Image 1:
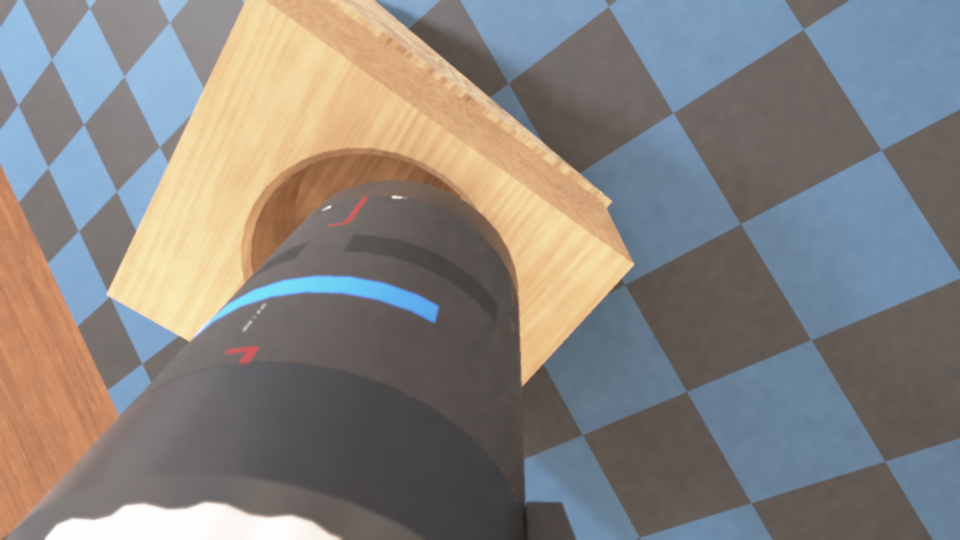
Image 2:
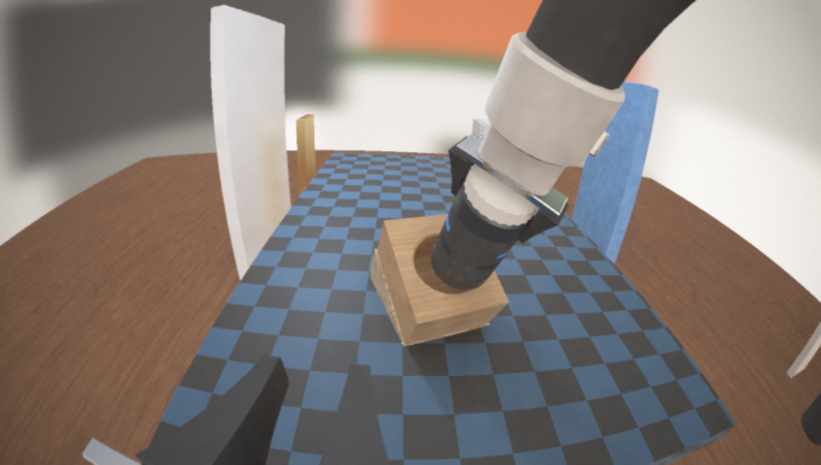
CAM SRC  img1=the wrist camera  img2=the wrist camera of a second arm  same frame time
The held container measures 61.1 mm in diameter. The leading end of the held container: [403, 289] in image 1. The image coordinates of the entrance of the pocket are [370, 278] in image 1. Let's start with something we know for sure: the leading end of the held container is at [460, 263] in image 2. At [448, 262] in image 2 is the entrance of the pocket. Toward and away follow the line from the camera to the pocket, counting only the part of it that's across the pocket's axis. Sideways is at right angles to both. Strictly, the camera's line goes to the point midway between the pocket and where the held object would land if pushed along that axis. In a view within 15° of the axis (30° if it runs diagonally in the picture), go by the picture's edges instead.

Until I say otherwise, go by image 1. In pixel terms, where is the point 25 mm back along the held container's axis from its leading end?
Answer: [384, 339]
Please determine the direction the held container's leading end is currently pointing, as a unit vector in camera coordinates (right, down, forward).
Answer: [0.05, -0.43, 0.90]
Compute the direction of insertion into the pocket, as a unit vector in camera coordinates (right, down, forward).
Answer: [0.05, -0.41, 0.91]
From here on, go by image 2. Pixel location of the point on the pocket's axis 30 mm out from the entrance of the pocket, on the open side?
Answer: [457, 245]
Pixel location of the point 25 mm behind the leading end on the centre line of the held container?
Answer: [468, 249]
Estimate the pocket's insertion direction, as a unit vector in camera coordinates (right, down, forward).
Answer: [-0.20, 0.59, 0.78]
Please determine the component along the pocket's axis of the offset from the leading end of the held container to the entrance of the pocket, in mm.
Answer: 8.7
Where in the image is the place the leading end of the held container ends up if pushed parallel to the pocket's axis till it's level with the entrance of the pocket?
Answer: [457, 268]
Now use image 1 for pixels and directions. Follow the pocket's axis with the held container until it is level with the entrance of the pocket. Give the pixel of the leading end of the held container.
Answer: [408, 275]
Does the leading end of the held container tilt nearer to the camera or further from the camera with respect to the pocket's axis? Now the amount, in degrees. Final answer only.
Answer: 1° nearer
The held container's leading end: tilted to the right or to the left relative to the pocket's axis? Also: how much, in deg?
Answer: 0°
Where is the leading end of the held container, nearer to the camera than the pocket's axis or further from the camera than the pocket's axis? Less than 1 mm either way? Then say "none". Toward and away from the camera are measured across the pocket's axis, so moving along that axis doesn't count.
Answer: Nearer
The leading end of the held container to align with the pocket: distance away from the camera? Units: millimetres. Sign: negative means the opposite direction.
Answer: 5.7
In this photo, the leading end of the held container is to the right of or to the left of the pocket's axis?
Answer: Right
